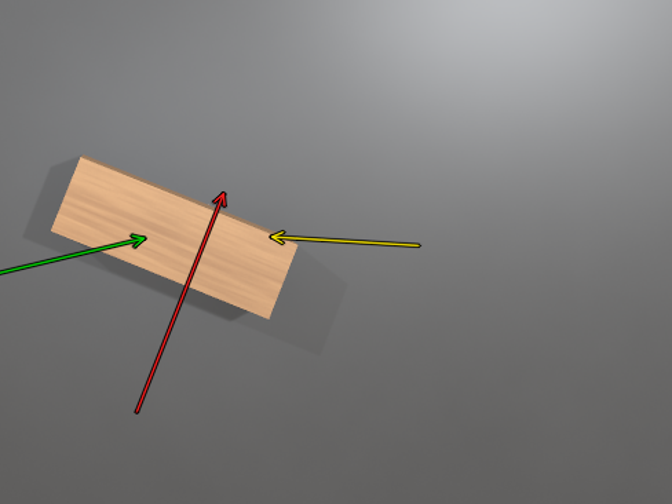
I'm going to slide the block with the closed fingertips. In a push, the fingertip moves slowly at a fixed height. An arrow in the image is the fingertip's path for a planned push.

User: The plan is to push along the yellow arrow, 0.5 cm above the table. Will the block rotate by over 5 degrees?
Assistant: No
